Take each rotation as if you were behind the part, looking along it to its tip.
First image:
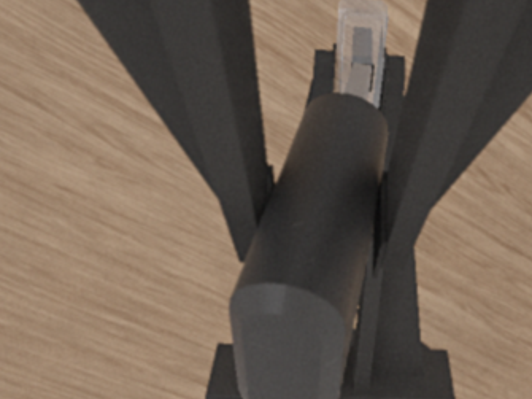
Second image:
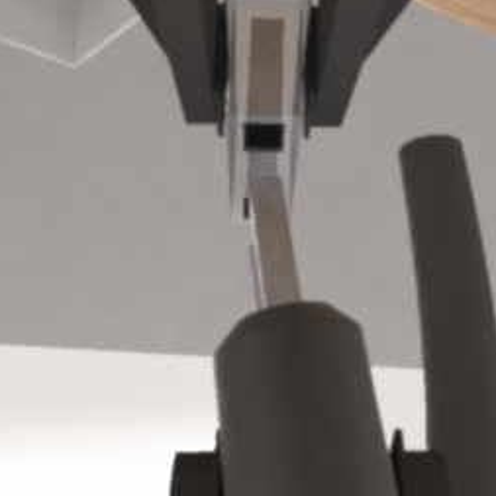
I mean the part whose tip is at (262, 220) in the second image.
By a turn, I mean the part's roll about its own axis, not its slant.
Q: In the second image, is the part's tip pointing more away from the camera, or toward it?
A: Away
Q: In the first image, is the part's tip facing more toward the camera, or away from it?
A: Away
